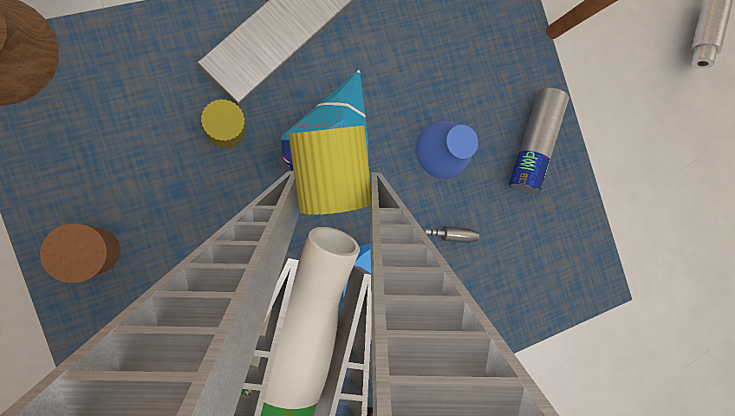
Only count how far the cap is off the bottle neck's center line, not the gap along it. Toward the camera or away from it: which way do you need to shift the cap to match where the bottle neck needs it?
Toward
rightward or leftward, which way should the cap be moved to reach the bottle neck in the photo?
rightward
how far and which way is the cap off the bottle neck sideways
3.5 mm left
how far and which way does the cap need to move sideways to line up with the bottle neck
3.5 mm right
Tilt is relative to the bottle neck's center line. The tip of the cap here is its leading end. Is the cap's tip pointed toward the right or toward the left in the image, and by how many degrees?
Toward the right, 27°
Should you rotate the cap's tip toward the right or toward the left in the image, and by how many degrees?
Toward the left, 27°
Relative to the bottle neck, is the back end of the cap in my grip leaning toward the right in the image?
No
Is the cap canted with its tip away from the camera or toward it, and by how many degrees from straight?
Tip toward the camera, 13°
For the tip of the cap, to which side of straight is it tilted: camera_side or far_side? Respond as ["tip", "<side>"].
["tip", "camera_side"]
